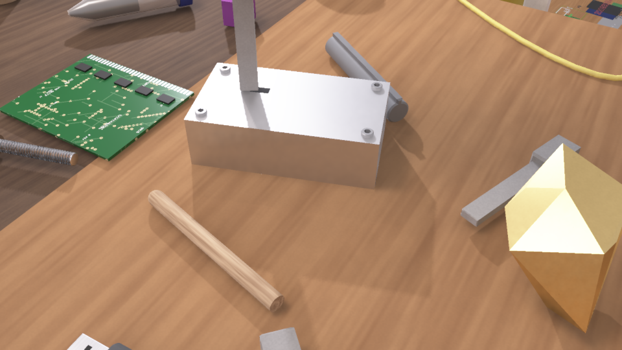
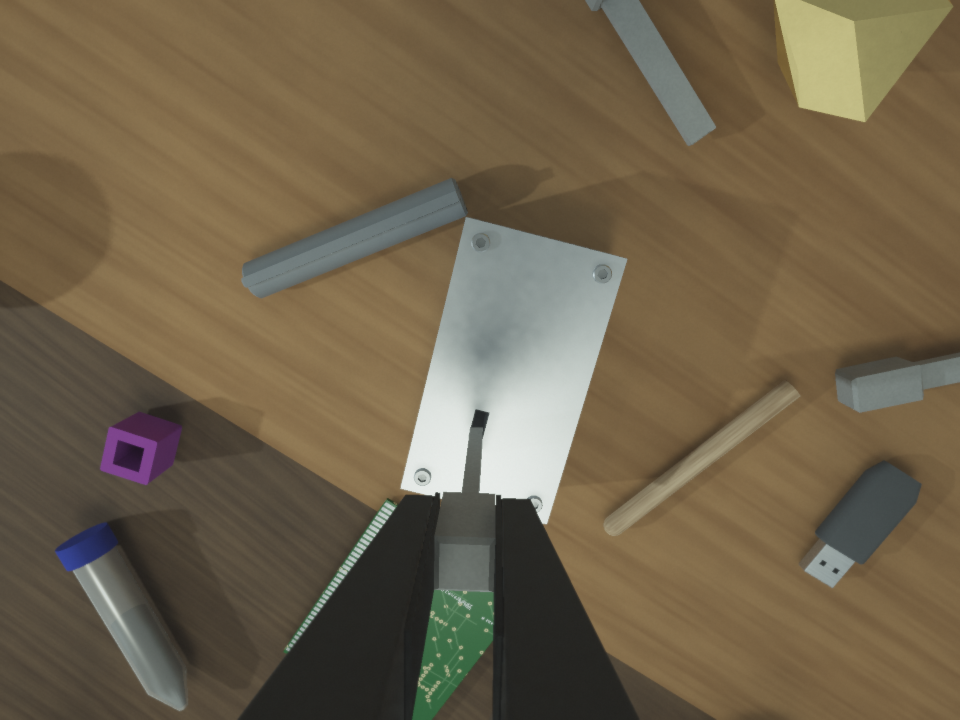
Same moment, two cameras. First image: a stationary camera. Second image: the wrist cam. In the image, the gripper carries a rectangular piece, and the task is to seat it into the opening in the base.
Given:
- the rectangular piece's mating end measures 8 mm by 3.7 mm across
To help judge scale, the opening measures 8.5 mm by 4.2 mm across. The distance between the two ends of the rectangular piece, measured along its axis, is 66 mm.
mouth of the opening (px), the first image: (260, 89)
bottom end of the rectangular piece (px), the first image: (249, 88)
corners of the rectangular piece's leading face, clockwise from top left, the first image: (240, 86), (258, 86), (258, 91), (240, 91)
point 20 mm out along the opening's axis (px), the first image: (257, 49)
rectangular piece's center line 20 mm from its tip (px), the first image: (246, 48)
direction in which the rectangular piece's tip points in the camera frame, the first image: [-0.01, 0.74, 0.67]
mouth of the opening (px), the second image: (479, 424)
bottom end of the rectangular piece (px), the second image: (476, 440)
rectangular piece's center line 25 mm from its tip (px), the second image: (472, 475)
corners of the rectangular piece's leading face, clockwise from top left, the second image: (470, 426), (482, 427), (482, 453), (469, 452)
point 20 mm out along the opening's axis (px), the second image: (476, 449)
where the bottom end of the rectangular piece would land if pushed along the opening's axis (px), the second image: (476, 439)
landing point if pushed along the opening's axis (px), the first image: (249, 89)
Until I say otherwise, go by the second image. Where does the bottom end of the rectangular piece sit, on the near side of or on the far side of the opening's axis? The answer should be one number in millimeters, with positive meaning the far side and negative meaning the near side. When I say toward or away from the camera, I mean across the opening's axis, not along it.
+4.8
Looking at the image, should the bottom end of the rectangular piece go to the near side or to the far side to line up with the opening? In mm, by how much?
4.8 mm to the near side
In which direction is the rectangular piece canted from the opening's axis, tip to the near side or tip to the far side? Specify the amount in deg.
0 degrees
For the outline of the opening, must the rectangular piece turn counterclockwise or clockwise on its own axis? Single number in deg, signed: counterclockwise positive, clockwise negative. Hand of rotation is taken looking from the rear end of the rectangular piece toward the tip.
-13
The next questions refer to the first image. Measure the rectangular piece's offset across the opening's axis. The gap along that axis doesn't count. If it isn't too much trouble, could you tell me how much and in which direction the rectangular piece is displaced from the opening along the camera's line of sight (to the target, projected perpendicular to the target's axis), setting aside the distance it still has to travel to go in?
1.1 mm away from the camera
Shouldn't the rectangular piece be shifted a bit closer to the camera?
Yes
